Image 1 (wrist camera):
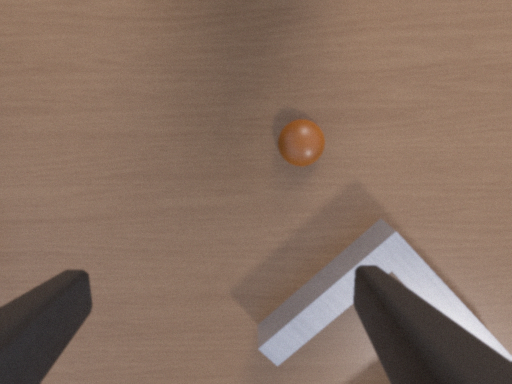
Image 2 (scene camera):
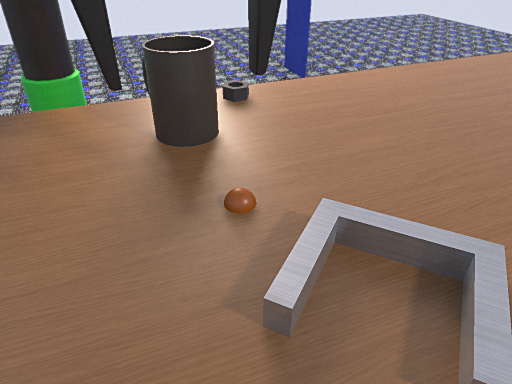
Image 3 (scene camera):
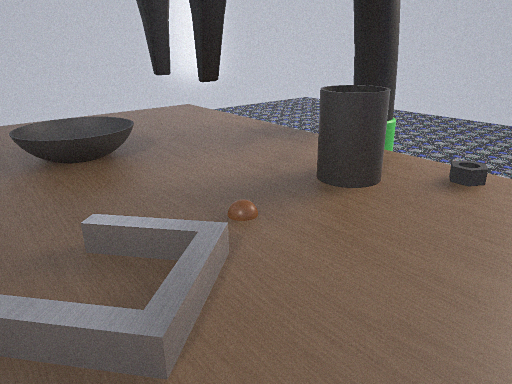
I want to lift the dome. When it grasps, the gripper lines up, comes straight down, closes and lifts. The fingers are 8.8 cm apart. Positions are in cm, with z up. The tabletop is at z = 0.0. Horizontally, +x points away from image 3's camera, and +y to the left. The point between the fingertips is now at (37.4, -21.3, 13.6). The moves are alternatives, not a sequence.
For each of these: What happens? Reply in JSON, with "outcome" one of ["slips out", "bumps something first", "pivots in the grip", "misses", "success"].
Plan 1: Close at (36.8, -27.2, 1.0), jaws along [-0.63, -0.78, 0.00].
{"outcome": "slips out"}
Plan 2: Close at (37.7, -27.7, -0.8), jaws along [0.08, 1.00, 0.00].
{"outcome": "bumps something first"}
